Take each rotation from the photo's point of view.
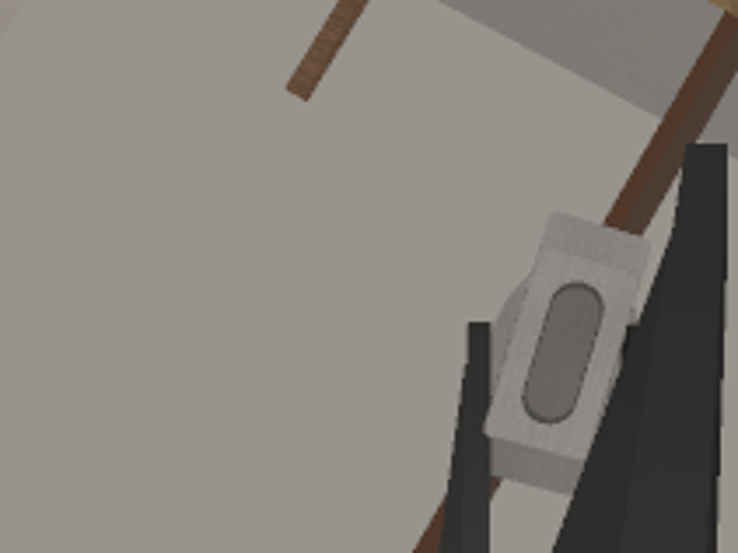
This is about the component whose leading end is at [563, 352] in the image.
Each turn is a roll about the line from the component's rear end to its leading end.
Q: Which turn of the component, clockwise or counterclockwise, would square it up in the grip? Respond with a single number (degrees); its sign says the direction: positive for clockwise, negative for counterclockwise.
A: -16

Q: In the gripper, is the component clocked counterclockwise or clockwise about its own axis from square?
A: clockwise
